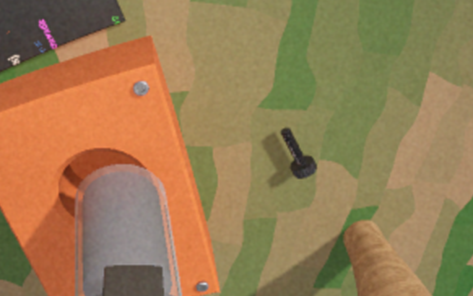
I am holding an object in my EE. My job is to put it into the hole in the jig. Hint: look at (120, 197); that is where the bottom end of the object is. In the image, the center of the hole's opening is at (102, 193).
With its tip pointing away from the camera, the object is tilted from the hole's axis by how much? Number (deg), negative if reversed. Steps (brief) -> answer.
If it were straight, the object would be seen about 31° from end-on
It's seen about 40° from end-on
Its rear end leans 40 - 31 = 9° further from the camera, so its tip points nearer to the camera
So: -9
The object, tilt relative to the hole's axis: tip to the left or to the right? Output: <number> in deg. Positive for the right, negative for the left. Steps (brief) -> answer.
Tip at (120, 197)
20 mm back along its center line: (124, 243)
If it were straight, that would be at (119, 235)
The difference has a component of 5.5 px to the right
At about 3.64 px/mm, that's 5.5 / 3.64 = 1.5 mm
Its rear end leans asin(1.5 / 20) = 4° that way, so its tip points to the left
So: -4
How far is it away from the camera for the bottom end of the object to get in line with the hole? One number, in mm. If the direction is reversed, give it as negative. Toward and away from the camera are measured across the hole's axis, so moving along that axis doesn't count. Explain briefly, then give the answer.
Tip at (120, 197), hole at (102, 193)
Gap along the axis ≈ 4.4 mm
Pushed straight in, it lands at (120, 190)
Its miss has a component of 4.1 px nearer to the camera
Scale that way ≈ 2.74 px/mm
Offset = 4.1 / 2.74 = 1.5 mm
So: +1.5
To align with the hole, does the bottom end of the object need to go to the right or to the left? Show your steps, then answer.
Tip at (120, 197), hole at (102, 193)
Gap along the axis ≈ 4.4 mm
Pushed straight in, it lands at (120, 190)
Its miss has a component of 17.7 px to the right
Scale that way ≈ 3.25 px/mm
Offset = 17.7 / 3.25 = 5.4 mm
So: left
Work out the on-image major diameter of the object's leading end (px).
81 px
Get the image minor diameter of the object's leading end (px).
61 px
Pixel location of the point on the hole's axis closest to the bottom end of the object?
(102, 201)
